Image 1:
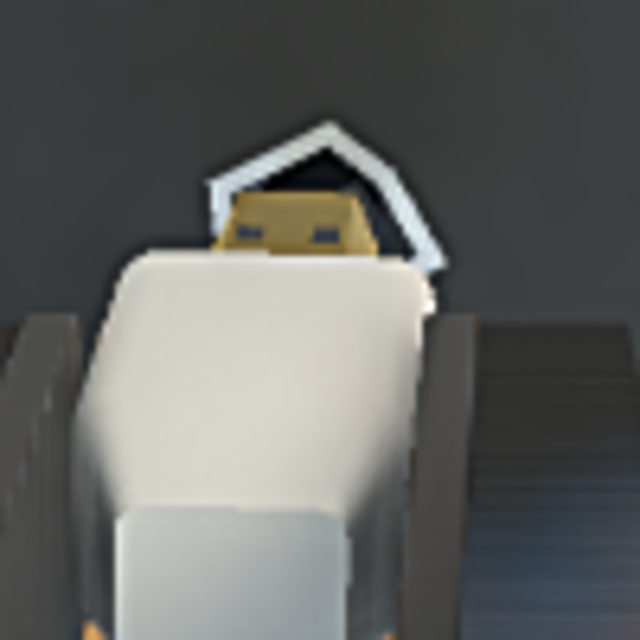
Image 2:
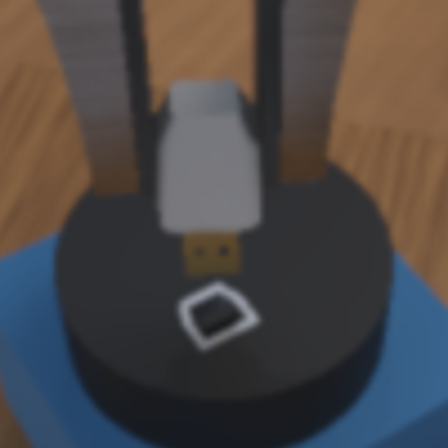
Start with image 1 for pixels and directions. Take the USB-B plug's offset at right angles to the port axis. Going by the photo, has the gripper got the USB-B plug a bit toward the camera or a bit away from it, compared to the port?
A bit toward the camera, 2.7 mm.
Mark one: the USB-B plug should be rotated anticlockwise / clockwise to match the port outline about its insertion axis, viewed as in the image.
anticlockwise
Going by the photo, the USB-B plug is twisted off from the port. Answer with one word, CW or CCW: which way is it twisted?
CW
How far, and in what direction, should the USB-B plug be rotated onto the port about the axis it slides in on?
30 degrees counterclockwise
